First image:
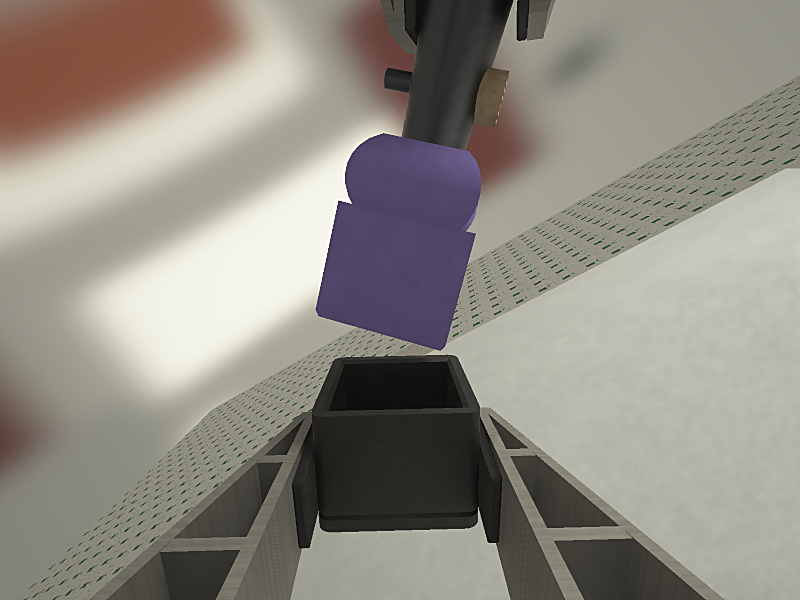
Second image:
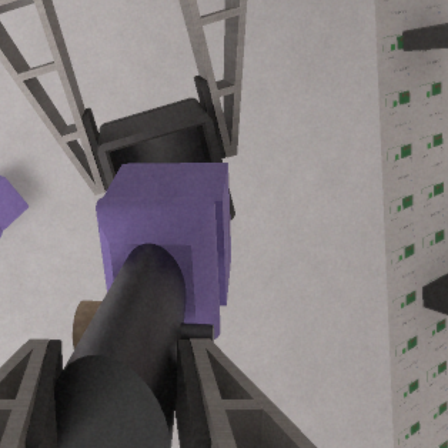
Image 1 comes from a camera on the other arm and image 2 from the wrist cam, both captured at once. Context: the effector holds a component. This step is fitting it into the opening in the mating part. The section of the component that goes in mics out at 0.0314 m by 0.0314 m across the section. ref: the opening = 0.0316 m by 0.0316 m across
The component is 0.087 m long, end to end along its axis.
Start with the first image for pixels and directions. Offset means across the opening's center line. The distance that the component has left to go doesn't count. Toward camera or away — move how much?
3.1 mm toward the camera.
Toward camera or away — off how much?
3.1 mm away from the camera.
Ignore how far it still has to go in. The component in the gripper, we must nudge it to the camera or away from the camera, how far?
To the camera, 3.1 mm.
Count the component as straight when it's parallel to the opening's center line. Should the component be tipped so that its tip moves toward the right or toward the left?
Its tip should move toward the right.
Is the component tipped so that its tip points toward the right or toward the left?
Its tip points toward the left.
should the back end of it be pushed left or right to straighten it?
left
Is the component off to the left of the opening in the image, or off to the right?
It's off to the left.
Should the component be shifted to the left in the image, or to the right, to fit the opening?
It should be shifted to the right.
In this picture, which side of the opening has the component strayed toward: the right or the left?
It has strayed toward the left.
